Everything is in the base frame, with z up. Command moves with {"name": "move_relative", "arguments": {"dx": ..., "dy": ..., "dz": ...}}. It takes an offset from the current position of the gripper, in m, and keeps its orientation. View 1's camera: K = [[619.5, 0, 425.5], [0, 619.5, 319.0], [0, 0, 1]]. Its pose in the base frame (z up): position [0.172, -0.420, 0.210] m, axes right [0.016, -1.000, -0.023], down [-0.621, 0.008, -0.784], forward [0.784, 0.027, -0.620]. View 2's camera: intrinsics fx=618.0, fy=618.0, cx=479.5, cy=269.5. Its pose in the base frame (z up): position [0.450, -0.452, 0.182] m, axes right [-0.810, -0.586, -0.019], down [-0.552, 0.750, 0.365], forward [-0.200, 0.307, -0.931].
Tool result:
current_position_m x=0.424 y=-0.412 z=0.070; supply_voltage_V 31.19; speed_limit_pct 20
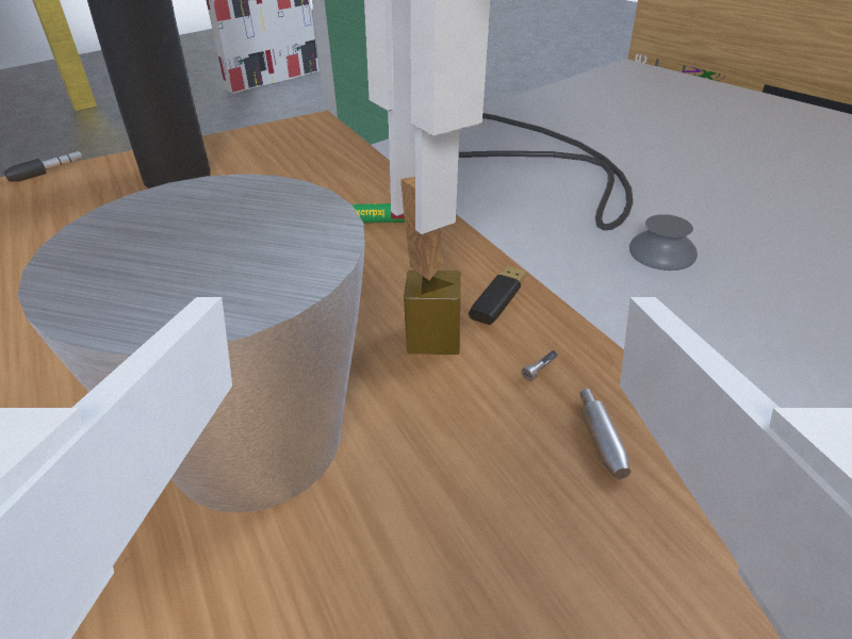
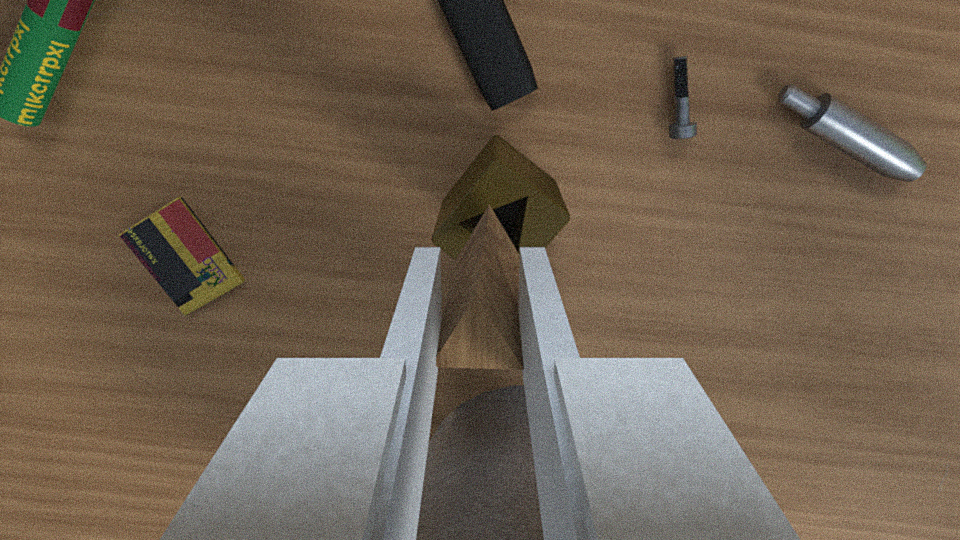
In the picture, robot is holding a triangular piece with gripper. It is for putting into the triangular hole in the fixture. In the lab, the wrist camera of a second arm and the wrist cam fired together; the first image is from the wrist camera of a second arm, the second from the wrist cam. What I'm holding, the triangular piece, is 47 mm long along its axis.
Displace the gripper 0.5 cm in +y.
{"name": "move_relative", "arguments": {"dx": 0.000, "dy": 0.005, "dz": 0.000}}
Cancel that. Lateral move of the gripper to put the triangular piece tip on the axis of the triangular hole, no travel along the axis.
{"name": "move_relative", "arguments": {"dx": -0.002, "dy": -0.002, "dz": 0.000}}
